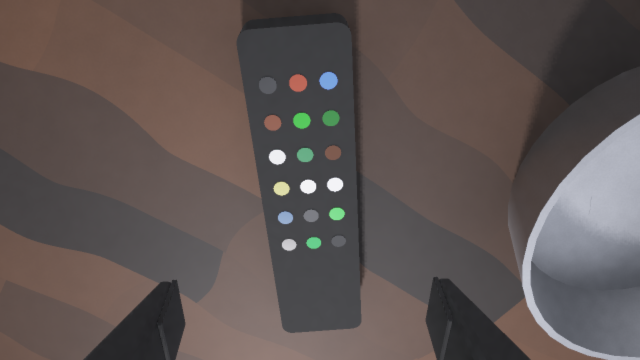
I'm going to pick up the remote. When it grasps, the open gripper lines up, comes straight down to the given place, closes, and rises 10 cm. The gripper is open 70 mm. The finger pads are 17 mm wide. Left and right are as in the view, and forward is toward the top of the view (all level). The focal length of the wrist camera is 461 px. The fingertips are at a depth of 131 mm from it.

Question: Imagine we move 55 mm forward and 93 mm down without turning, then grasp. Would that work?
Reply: Yes

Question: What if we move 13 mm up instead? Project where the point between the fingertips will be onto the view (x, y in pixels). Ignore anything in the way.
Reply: (306, 336)

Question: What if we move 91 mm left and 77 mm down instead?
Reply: (90, 171)
